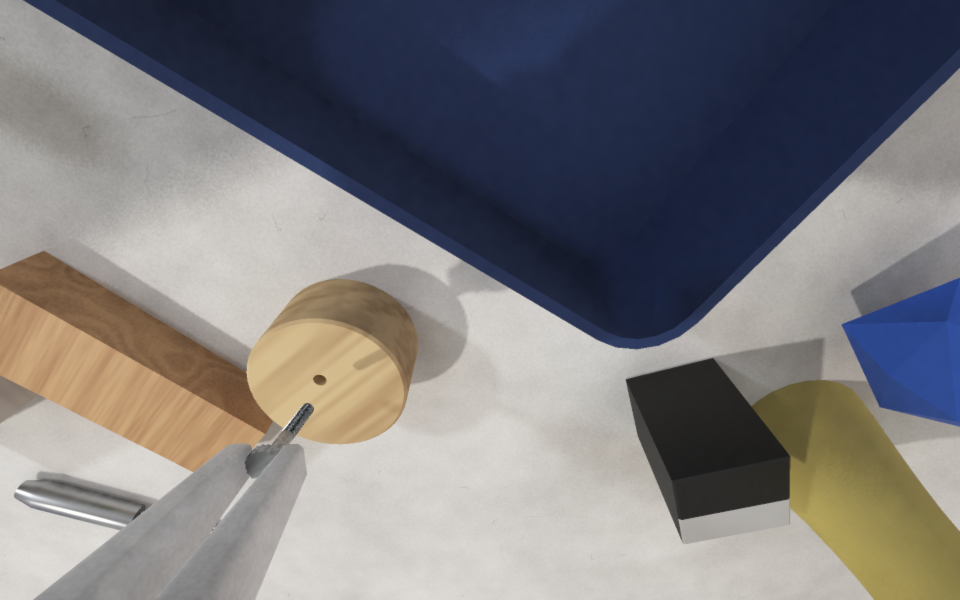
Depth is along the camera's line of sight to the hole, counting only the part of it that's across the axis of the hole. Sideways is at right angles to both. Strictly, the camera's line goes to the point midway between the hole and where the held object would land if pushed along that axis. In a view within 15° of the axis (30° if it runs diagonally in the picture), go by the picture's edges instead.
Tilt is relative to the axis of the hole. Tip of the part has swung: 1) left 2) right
2
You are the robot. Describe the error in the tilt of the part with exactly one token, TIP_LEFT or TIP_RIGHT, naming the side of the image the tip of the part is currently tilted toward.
TIP_RIGHT
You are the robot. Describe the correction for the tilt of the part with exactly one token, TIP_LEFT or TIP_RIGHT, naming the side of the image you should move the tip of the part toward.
TIP_LEFT
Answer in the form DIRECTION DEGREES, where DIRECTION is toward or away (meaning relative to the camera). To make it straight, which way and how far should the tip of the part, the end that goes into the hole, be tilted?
toward 10
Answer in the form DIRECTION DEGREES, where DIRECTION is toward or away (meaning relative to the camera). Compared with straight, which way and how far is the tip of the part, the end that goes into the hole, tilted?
away 10
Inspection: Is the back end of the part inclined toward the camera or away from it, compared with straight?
The back end is inclined 10° toward the camera.
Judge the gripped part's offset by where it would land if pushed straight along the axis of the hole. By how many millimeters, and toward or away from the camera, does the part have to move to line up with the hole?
2.7 mm away from the camera.
